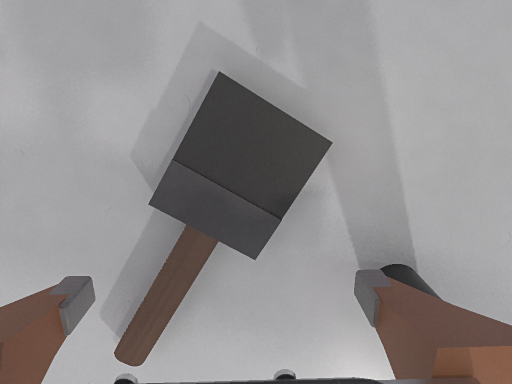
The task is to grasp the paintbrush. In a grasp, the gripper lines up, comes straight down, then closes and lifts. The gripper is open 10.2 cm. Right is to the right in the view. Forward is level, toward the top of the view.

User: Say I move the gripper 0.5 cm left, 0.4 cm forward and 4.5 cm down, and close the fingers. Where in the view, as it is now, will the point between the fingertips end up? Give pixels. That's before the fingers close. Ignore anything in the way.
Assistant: [221, 229]

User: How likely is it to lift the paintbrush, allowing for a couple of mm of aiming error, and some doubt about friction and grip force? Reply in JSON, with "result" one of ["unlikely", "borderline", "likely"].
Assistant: {"result": "likely"}

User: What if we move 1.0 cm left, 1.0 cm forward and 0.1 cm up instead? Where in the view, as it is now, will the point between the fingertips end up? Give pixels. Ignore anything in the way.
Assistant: [199, 263]

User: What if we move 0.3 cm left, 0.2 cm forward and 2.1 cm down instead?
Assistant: [221, 255]
